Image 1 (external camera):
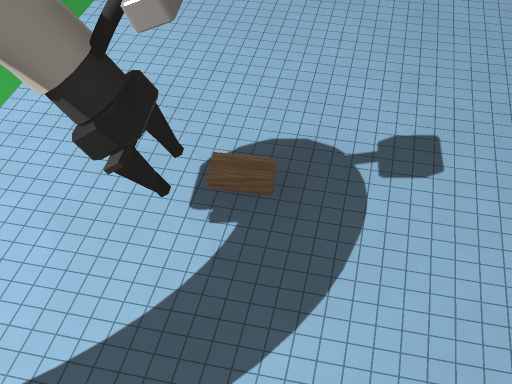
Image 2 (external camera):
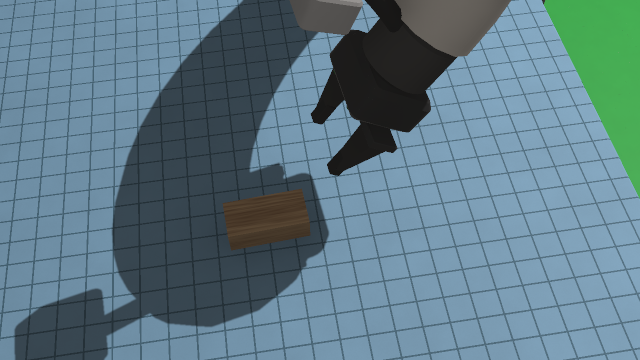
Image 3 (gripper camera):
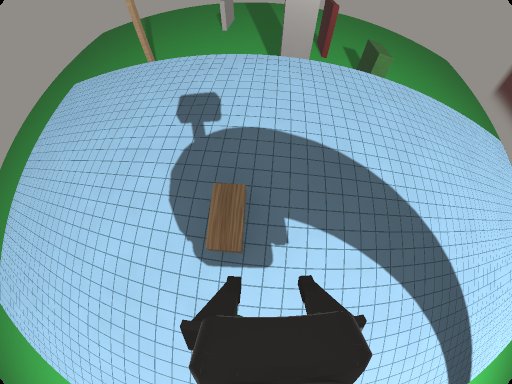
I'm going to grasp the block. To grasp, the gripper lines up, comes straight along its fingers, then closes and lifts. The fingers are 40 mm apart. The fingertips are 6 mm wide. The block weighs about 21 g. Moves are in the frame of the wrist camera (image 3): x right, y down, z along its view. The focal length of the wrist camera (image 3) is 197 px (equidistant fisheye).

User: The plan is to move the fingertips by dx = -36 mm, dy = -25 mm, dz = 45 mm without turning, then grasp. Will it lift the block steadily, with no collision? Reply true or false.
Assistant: true

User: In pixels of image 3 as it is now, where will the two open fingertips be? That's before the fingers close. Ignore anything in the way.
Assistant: (205, 232) and (248, 234)

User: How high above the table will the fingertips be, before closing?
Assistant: 7 mm

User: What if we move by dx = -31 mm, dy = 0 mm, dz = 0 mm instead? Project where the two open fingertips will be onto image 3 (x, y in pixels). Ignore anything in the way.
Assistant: (199, 278) and (254, 281)

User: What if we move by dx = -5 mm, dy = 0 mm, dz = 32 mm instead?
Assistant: (238, 265) and (284, 265)

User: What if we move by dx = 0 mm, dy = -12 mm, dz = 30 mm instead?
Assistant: (243, 252) and (291, 252)

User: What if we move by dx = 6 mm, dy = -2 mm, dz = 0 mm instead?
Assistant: (249, 279) and (305, 277)
